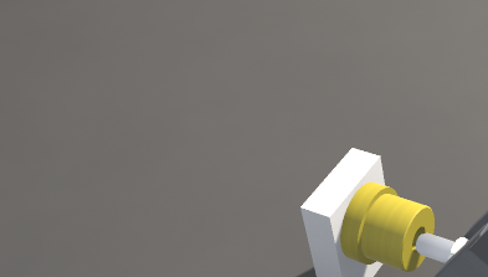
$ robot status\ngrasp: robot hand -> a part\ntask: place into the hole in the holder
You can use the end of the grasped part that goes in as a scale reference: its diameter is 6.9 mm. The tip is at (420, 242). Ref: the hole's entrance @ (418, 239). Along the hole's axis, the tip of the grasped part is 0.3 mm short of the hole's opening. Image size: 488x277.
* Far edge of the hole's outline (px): (423, 241)
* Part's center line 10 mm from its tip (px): (448, 251)
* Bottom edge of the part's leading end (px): (417, 251)
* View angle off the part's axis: 62°
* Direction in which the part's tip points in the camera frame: [-0.84, -0.18, 0.52]
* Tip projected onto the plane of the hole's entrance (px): (419, 242)
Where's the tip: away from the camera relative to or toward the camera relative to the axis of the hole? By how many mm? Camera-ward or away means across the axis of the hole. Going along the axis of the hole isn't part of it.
Away, 1 mm
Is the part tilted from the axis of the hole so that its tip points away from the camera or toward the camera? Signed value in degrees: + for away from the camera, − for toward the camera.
4
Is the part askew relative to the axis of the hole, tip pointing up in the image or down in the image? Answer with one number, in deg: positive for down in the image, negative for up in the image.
0
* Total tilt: 4°
